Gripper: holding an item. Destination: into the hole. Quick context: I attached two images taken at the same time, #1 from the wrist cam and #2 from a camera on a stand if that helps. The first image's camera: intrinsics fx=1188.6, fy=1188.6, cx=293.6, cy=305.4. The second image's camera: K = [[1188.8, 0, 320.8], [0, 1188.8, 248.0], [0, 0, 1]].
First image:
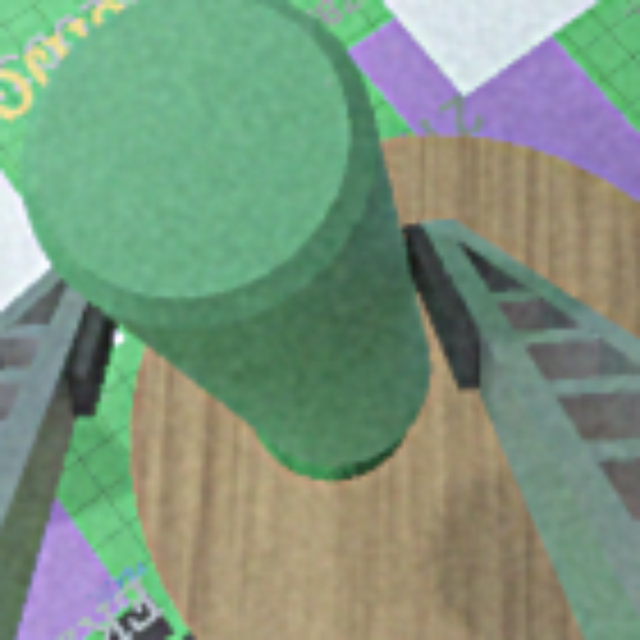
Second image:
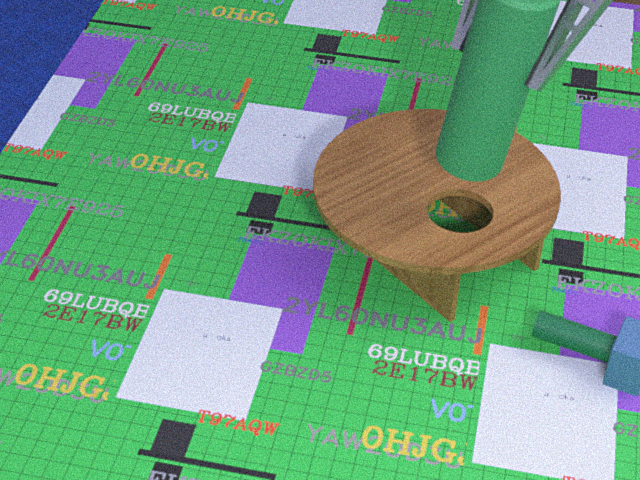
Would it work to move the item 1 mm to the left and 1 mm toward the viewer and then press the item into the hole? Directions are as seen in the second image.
Not yet. Tilt the item's top 7 degrees to the left and 5 degrees away from the viewer, pivoting on its tip. Then make that move, and push it straight in.
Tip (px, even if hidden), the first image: [335, 371]
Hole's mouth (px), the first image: [331, 397]
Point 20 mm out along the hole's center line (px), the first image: [334, 375]
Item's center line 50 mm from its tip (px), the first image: [283, 289]
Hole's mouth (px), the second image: [460, 210]
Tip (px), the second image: [468, 159]
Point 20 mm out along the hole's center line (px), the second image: [464, 176]
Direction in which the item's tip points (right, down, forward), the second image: [-0.13, 0.65, 0.75]
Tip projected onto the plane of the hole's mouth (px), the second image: [462, 209]
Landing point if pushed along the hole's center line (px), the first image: [330, 403]
